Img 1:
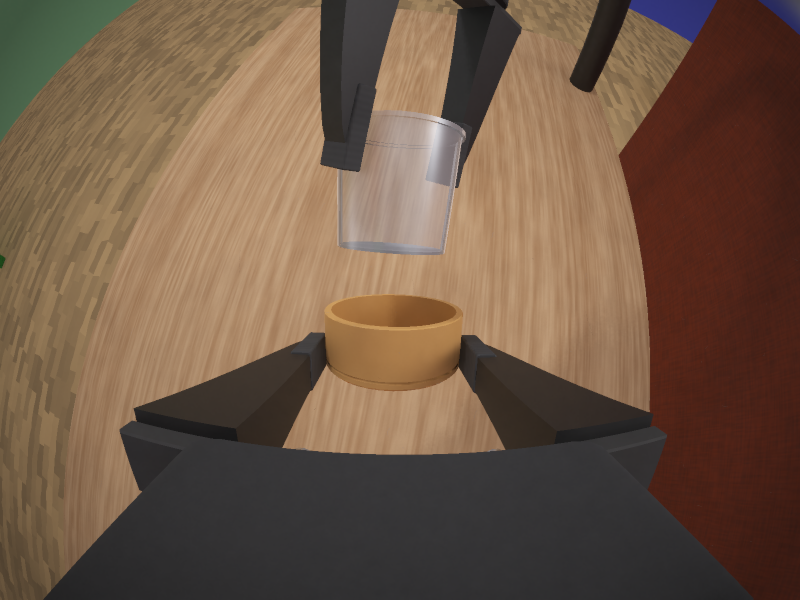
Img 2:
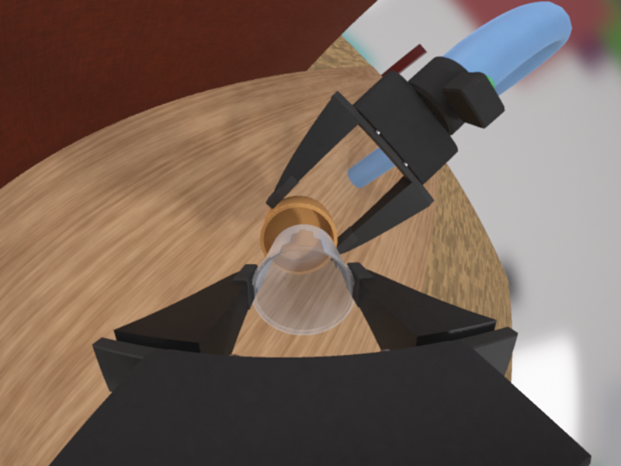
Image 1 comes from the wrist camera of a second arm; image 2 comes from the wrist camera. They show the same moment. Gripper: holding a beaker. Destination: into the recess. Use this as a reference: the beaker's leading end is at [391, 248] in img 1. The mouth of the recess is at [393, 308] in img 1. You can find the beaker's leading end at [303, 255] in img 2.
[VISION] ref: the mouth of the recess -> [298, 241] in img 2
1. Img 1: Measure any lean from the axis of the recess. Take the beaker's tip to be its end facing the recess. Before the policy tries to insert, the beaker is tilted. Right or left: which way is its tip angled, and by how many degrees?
Left, 3.0 degrees

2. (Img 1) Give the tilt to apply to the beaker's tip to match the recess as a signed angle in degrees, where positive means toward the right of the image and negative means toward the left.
+3.0°

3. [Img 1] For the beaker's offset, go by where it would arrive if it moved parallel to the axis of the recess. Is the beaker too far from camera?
No

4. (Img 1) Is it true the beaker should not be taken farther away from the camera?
No

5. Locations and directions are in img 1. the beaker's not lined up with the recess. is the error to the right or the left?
to the left

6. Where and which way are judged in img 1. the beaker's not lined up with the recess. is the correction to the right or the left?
to the right

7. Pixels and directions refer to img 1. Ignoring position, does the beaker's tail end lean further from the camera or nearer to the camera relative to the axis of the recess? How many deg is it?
0.6° nearer
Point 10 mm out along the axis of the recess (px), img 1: [394, 286]
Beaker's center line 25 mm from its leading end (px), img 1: [395, 191]
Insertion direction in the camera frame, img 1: [-0.02, 0.98, 0.20]
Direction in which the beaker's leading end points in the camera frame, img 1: [-0.07, 0.98, 0.21]
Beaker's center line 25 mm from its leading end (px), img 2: [303, 271]
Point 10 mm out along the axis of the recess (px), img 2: [298, 246]
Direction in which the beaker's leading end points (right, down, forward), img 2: [-0.01, -0.31, 0.95]
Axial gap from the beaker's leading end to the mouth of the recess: 28 mm
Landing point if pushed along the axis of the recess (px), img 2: [302, 240]
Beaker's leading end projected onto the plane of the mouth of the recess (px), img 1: [390, 309]

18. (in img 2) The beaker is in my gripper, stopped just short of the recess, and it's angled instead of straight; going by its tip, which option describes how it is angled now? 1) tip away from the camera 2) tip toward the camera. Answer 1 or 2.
1

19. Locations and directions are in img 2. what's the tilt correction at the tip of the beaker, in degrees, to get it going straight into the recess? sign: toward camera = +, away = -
+2.5°
